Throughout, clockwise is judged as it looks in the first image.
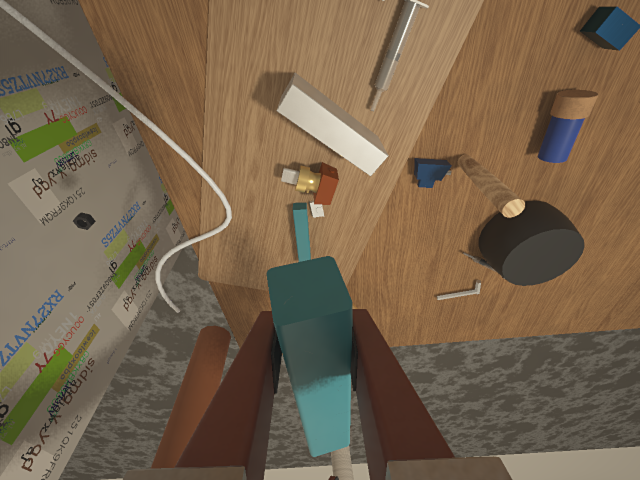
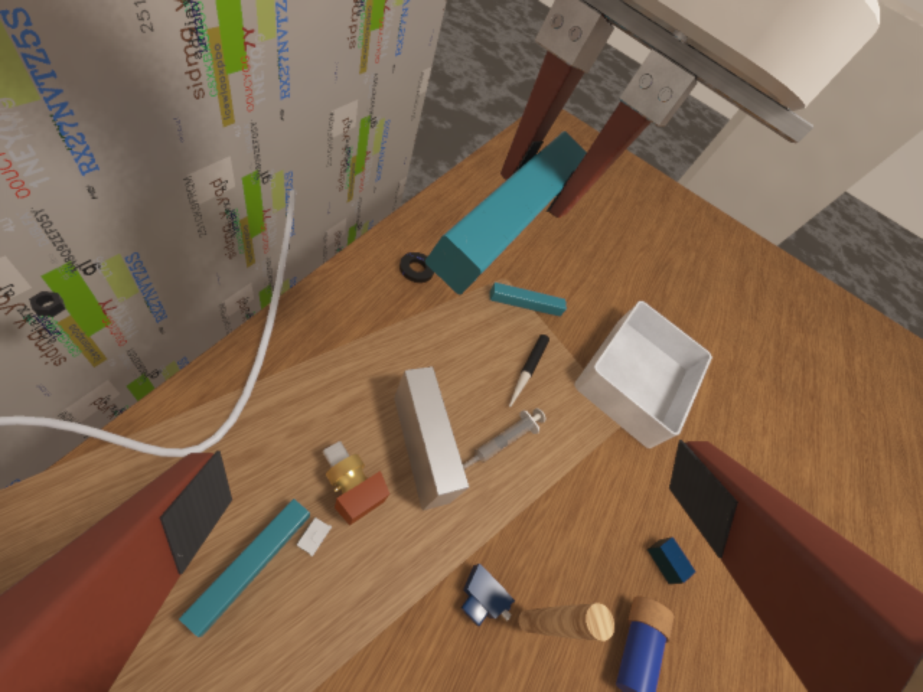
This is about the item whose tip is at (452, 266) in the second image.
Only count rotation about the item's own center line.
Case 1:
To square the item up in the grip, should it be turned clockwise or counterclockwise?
clockwise
